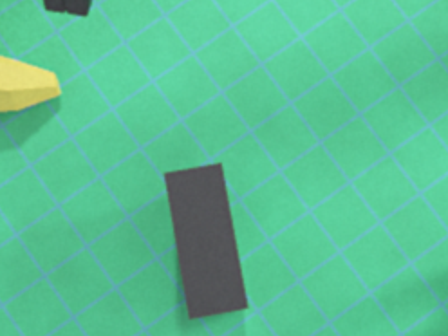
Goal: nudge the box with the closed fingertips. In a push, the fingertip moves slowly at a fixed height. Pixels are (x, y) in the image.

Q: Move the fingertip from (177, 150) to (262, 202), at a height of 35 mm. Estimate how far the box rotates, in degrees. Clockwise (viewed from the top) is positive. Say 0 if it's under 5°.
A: 35

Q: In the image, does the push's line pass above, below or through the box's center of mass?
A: Above it

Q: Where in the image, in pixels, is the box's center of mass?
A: (207, 246)

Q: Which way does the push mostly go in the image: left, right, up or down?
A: right
